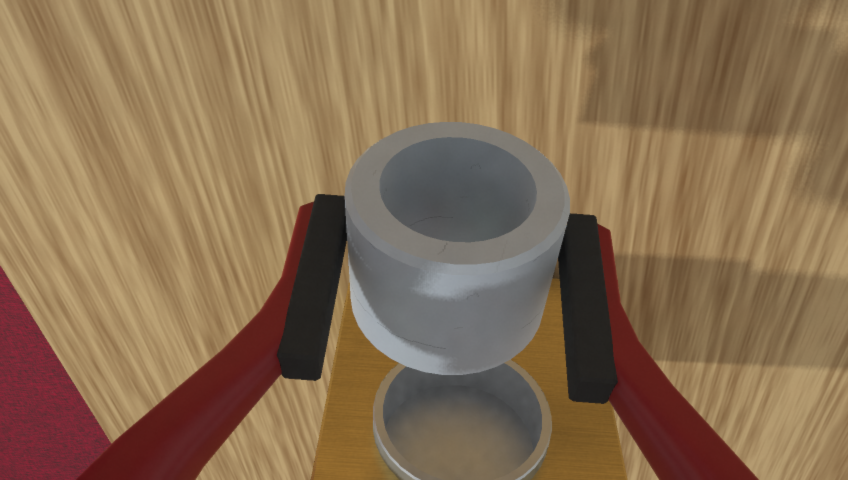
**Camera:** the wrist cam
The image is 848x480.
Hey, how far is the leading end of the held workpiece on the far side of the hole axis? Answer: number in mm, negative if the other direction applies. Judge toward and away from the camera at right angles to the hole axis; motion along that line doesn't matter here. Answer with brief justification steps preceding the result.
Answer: Leading end at [447, 293], hole at [462, 410]
Gap along the axis ≈ 42.9 mm
Pushed straight in, it lands at [435, 421]
Its miss has a component of 14.2 px towards the camera
Scale that way ≈ 3.41 px/mm
Offset = 14.2 / 3.41 = 4.2 mm
Final answer: -4.2

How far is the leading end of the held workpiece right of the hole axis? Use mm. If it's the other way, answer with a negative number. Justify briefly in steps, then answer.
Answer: Leading end at [447, 293], hole at [462, 410]
Gap along the axis ≈ 42.9 mm
Pushed straight in, it lands at [435, 421]
Its miss has a component of 26.0 px left
Scale that way ≈ 4.13 px/mm
Offset = 26.0 / 4.13 = 6.3 mm
Final answer: -6.3

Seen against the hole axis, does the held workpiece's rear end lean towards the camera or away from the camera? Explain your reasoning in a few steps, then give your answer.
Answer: Leading end at [447, 293]
20 mm back along its center line: [454, 221]
If it were straight, that would be at [454, 213]
The difference has a component of 7.5 px towards the camera
At about 3.37 px/mm, that's 7.5 / 3.37 = 2.2 mm
Its rear end leans asin(2.2 / 20) = 6° that way, so its leading end points away from the camera
Final answer: Towards
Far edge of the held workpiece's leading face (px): [456, 226]
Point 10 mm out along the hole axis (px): [466, 384]
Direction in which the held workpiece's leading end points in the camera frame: [-0.04, 0.69, 0.72]
